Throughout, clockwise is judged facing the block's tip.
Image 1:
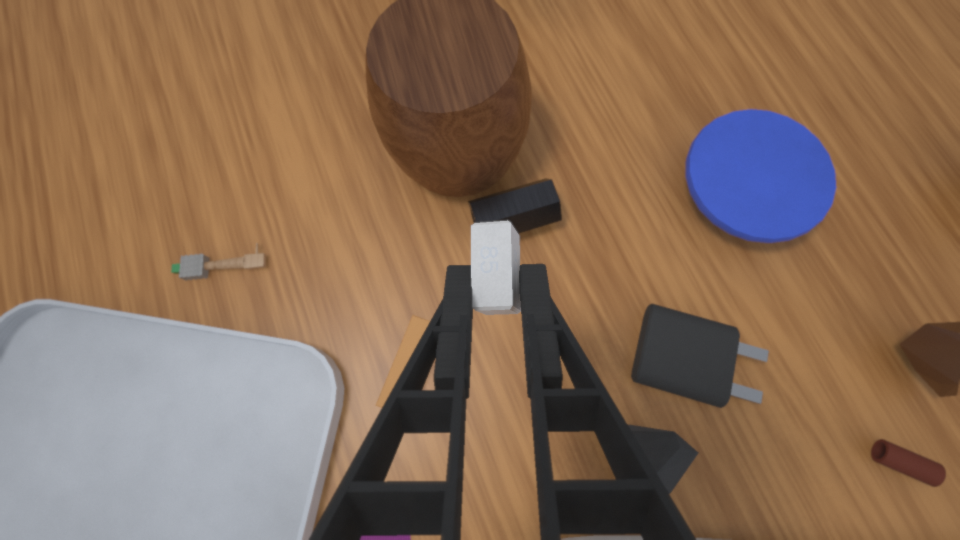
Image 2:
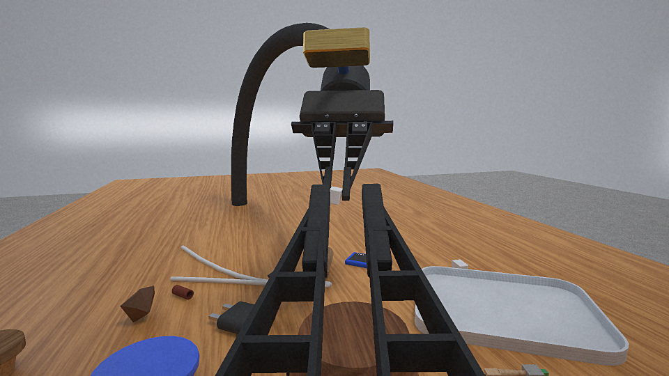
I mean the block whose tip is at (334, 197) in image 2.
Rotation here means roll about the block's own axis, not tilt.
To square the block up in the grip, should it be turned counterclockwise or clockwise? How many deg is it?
Counterclockwise, 12°
